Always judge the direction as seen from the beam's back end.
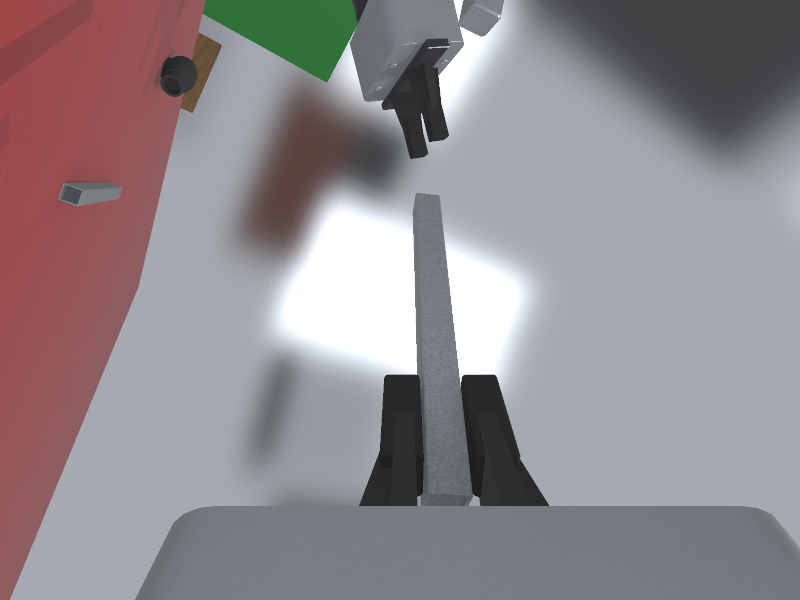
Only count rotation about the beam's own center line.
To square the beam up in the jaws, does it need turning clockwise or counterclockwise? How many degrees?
Counterclockwise, 7°
